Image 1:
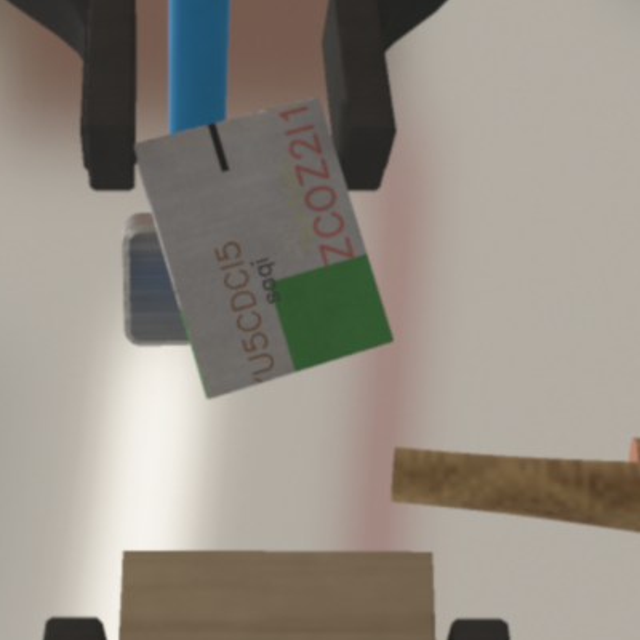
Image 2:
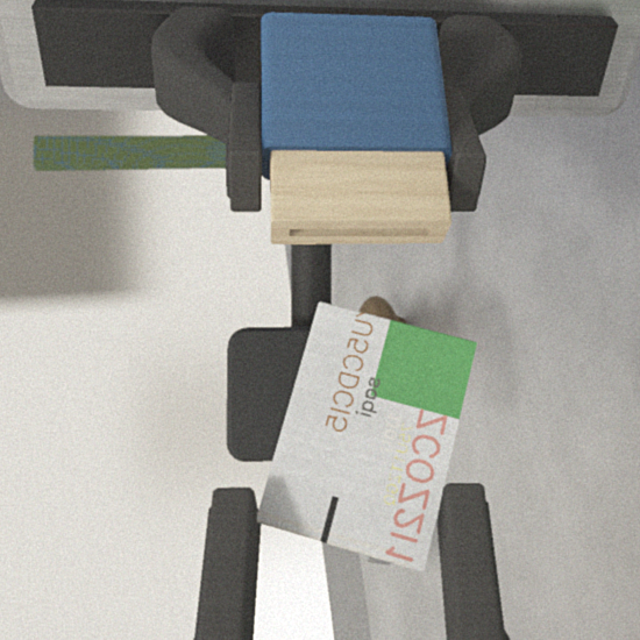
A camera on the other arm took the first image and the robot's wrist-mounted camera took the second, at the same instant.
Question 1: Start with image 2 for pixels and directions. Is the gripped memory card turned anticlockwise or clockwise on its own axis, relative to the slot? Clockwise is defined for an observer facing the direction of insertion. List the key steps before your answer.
Across its leading end, its midline runs from (320, 302) to (476, 343)
Matched to the slot, that would run from (319, 300) to (475, 344)
So it's rolled about 9° anticlockwise
Answer: Anticlockwise
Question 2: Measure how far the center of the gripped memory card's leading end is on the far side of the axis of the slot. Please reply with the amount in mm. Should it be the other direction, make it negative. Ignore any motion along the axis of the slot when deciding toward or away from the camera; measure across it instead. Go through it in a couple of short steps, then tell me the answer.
Image 2: leading end at (397, 322), slot at (360, 232)
Image 1: leading end at (301, 370), slot at (277, 552)
Let g be the gap along the axis, d the offset away from image 2's camera, and s the offset to the right in image 2
s ≈ 4.9 mm
In image 2 it looks 13.7 mm out along the axis: 0.9 g + 0.44 d - 0.01 s = 13.7
In image 1 it looks 21.4 mm out along the axis: 1.0 g + 0.03 d - 0.01 s = 21.4
Solving: g = 21.9 mm, d = -13.5 mm
Answer: -13.5
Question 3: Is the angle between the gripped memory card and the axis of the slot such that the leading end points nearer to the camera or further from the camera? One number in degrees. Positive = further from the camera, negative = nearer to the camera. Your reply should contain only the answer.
-10
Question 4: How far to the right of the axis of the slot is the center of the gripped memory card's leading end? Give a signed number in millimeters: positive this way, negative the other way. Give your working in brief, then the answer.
Leading end at (397, 322), slot at (360, 232)
Gap along the axis ≈ 21.9 mm
Pushed straight in, it lands at (386, 193)
Its miss has a component of 29.2 px to the right
Scale that way ≈ 5.97 px/mm
Offset = 29.2 / 5.97 = 4.9 mm
Answer: 4.9
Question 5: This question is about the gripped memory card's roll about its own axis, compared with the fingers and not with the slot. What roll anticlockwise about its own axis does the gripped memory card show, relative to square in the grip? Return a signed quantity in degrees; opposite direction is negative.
5
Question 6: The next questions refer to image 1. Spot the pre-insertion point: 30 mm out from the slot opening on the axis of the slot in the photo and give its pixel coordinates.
(279, 273)
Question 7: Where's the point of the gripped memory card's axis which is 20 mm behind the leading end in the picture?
(254, 213)
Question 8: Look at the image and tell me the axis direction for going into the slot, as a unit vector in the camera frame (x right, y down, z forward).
[0.00, 0.95, -0.30]
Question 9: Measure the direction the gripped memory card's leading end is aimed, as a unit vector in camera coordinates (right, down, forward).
[0.29, 0.95, -0.08]
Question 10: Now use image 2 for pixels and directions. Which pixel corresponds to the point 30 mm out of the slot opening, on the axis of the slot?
(371, 402)
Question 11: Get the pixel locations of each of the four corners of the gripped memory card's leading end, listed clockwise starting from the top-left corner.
(319, 301), (477, 341), (476, 344), (320, 304)
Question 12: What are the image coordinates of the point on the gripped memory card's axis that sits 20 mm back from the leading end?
(361, 458)
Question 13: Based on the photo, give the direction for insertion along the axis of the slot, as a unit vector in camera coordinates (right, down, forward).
[-0.06, -0.89, 0.45]
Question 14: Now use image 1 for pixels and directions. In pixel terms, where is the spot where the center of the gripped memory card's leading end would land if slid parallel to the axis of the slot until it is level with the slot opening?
(301, 557)
